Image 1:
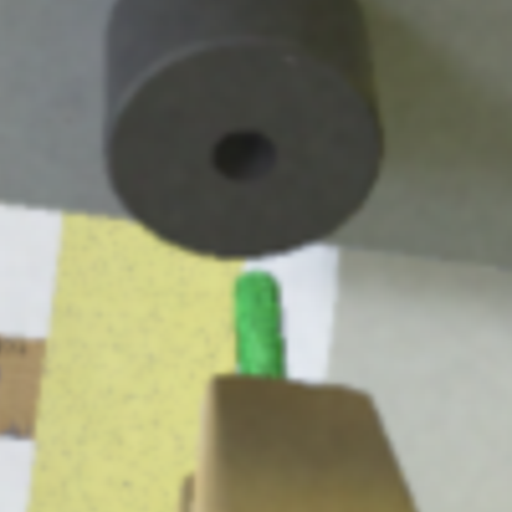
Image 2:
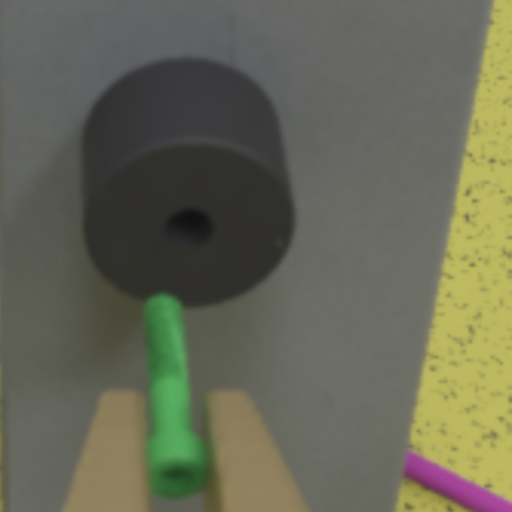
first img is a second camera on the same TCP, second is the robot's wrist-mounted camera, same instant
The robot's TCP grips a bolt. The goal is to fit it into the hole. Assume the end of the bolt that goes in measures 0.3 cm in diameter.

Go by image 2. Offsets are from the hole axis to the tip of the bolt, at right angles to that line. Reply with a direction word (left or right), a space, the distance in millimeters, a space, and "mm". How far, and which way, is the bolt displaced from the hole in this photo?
left 3 mm
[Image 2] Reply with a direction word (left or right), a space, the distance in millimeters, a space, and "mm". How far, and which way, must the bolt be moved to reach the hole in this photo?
right 3 mm
